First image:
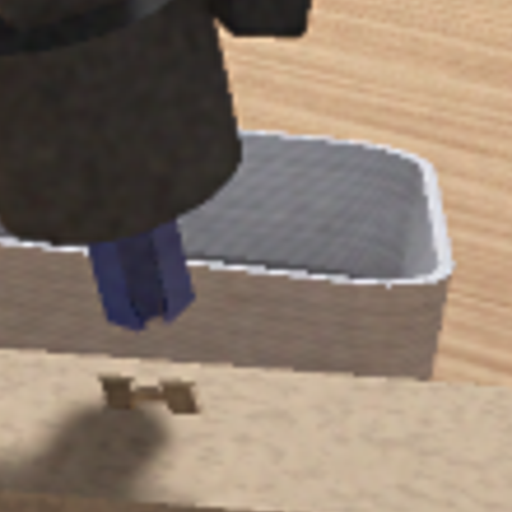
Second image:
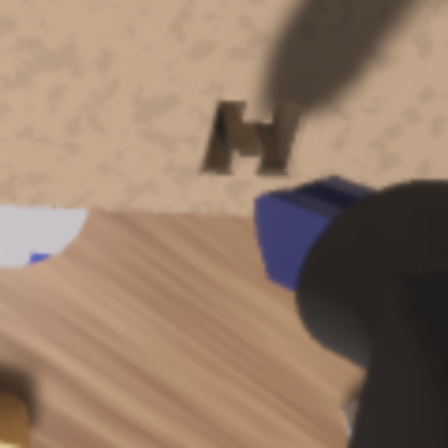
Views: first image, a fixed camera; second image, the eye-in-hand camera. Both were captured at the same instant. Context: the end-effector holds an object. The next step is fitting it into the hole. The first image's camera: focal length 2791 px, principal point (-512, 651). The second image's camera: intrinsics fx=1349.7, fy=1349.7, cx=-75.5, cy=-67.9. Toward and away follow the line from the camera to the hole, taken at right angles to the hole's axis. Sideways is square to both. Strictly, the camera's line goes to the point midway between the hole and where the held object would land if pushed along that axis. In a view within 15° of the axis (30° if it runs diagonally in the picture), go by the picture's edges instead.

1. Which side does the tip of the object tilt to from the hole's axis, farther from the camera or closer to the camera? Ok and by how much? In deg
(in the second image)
Farther, 16.4°

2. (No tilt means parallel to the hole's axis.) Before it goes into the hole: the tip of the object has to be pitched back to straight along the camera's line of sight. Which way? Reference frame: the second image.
Toward the lens

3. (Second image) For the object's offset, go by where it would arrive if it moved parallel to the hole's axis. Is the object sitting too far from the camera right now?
Yes

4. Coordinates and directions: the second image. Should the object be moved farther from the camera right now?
No

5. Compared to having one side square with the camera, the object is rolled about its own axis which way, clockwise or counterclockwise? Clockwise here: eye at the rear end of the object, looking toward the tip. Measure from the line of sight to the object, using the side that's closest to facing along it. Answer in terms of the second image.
Counterclockwise

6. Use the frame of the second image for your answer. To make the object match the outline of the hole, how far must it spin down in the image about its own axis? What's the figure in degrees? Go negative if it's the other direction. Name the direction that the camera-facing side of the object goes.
-4.5
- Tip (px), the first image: (151, 314)
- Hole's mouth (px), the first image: (150, 394)
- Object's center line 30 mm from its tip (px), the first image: (88, 65)
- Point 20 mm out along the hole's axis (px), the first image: (184, 176)
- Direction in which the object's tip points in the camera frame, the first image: [0.34, 0.59, 0.73]
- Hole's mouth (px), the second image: (254, 139)
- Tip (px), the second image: (269, 213)
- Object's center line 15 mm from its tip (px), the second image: (386, 261)
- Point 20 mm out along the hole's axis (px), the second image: (314, 299)
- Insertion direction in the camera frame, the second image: [-0.03, -0.52, 0.86]
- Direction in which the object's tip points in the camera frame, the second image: [-0.40, -0.07, 0.92]
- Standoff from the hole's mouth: 6.4 mm
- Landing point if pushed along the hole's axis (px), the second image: (252, 166)
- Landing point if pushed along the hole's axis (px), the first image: (141, 381)

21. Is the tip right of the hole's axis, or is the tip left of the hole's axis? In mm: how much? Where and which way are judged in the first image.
Left, 1.0 mm
